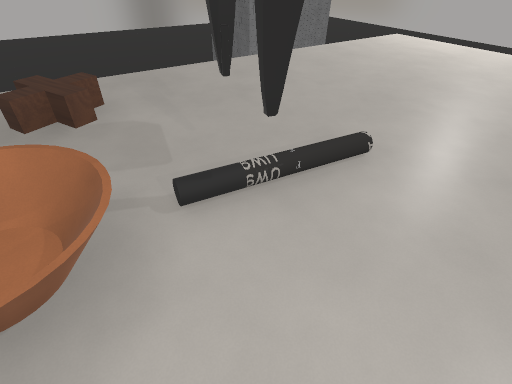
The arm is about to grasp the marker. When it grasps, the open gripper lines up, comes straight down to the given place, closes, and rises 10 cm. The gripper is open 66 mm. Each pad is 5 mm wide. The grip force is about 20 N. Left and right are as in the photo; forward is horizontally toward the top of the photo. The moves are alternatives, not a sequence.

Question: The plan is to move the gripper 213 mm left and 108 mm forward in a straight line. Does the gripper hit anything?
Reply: No

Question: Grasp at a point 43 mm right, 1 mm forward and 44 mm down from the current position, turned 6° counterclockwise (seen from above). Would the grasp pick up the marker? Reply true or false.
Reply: true

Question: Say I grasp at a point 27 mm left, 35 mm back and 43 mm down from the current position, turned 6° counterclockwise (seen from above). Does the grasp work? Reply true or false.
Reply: true
